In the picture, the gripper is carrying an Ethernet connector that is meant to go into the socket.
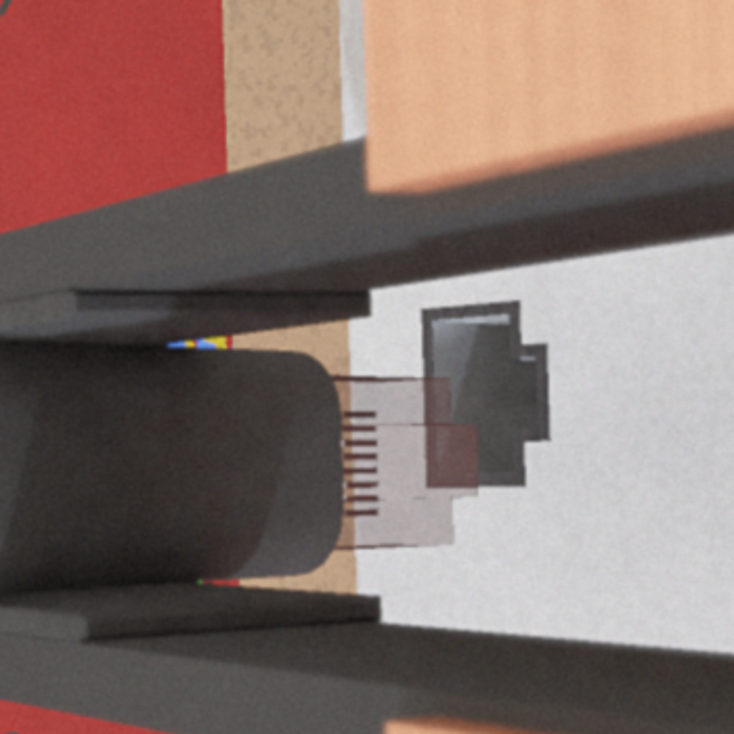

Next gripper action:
Swing the Ethernet connector's rear end 5° towards the camera, pivoting on its tip. Move the Ethernet connector 4.8 mm up in the image and 3.1 mm away from the camera. Then guide it straight in.

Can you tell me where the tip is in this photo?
[417, 462]

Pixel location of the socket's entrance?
[472, 396]

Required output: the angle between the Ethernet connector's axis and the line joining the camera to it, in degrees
40°

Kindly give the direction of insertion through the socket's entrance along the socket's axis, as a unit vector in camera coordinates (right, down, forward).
[0.70, -0.01, 0.71]

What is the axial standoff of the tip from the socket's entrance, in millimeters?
11.7 mm

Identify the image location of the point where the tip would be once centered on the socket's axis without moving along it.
[380, 395]

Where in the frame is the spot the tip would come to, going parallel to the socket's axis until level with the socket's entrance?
[508, 459]

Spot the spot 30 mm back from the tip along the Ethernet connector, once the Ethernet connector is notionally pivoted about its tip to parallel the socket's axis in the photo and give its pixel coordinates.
[131, 470]

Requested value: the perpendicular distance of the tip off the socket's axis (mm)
5.7 mm
